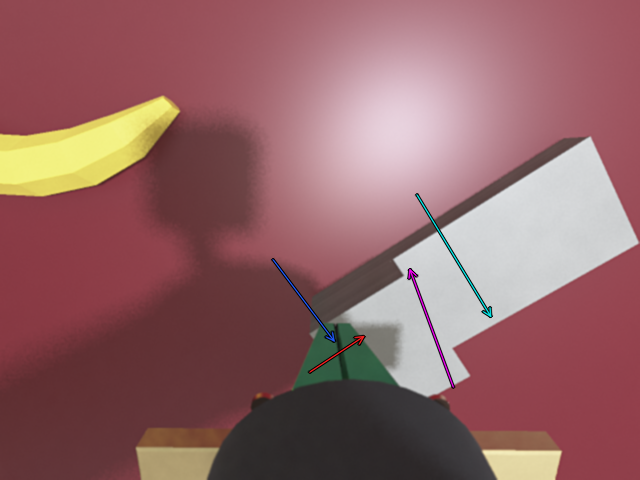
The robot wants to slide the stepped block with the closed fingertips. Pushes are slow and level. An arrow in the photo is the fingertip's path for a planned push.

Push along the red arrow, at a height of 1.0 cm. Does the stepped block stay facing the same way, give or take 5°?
Yes.
